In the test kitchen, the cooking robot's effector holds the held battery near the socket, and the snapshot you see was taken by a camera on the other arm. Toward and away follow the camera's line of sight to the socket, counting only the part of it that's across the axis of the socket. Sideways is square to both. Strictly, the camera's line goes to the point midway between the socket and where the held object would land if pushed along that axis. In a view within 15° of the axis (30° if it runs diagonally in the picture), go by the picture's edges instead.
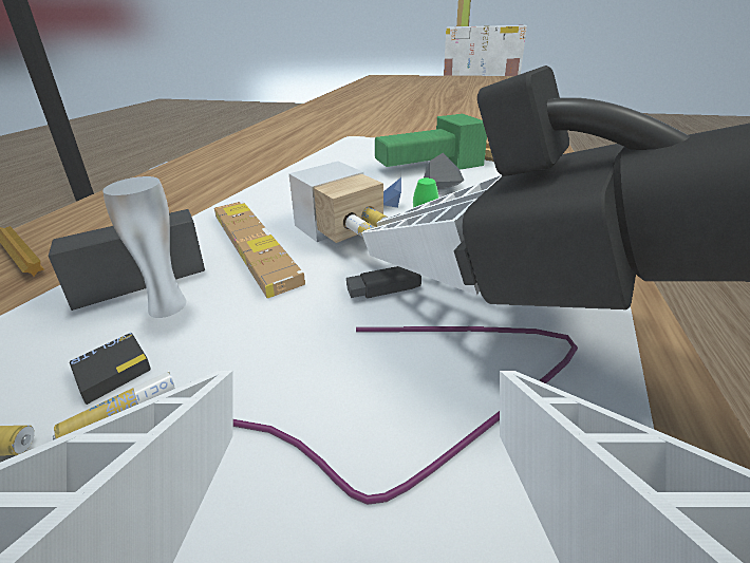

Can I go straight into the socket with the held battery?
Yes. It's lined up and straight, so push it straight in.
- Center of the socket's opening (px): (350, 220)
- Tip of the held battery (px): (351, 221)
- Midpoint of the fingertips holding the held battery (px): (374, 237)
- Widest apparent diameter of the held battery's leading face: 14 px
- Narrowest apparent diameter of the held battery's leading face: 10 px
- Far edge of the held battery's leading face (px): (355, 223)
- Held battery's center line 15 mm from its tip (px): (363, 228)
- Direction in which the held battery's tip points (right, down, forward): [-0.61, -0.32, 0.73]
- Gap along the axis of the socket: 1.2 mm
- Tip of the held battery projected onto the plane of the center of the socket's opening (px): (350, 220)
